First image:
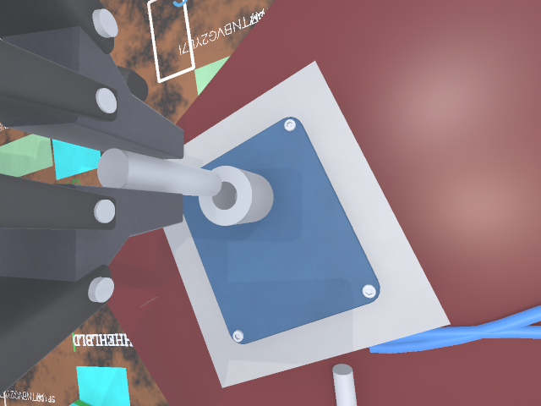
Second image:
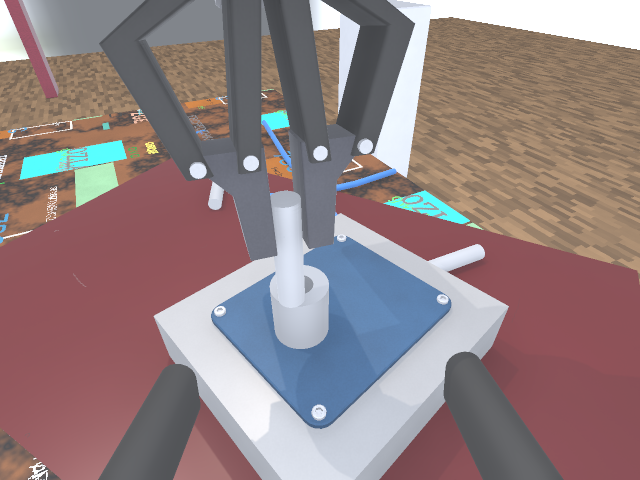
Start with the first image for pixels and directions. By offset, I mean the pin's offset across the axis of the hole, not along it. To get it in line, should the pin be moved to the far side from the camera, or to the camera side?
To the camera side, 7.4 mm.
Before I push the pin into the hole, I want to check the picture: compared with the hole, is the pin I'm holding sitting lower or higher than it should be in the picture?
higher
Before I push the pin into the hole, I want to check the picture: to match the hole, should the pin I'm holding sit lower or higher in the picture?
lower
